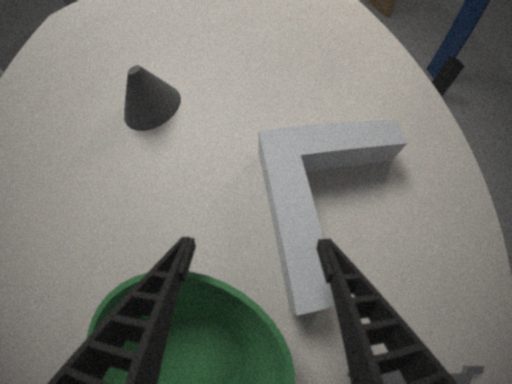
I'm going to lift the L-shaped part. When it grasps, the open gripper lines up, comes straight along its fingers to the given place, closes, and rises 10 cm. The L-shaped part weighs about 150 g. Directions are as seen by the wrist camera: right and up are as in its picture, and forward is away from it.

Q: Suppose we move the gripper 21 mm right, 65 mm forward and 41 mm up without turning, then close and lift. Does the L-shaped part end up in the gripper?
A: Yes

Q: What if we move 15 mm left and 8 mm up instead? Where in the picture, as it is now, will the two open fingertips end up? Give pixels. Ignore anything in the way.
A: [167, 224] and [288, 227]

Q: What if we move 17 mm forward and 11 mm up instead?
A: [202, 216] and [310, 217]

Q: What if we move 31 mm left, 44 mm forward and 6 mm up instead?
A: [168, 219] and [255, 222]

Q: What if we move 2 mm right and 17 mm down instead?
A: [200, 273] and [319, 274]
